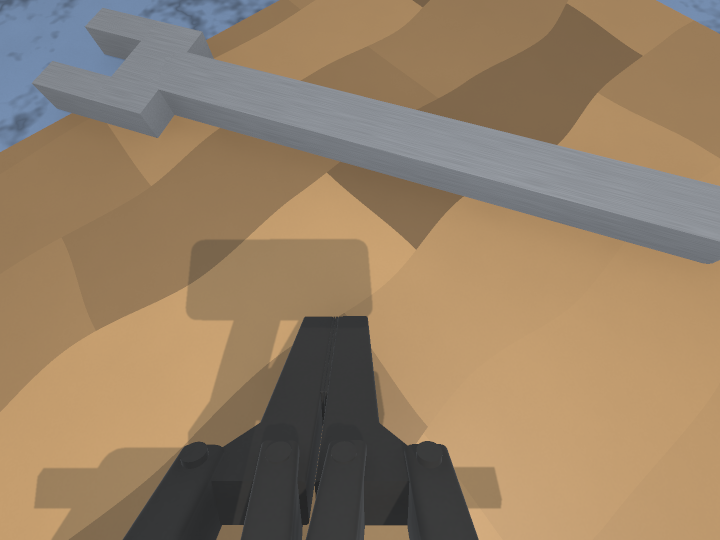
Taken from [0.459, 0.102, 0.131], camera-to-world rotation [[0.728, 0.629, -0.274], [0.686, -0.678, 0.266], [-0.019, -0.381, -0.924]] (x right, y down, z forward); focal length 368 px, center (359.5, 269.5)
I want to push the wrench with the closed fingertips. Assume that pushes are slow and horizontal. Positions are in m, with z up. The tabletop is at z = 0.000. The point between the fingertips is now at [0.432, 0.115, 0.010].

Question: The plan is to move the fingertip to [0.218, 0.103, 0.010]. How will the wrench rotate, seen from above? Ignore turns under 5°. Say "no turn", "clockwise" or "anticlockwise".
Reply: no turn

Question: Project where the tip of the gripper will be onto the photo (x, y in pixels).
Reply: [3, 49]

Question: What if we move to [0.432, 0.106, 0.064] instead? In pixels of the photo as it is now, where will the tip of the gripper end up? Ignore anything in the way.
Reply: [281, 300]

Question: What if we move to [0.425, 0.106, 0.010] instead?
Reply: [301, 336]

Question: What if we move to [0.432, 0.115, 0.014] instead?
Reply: [335, 328]
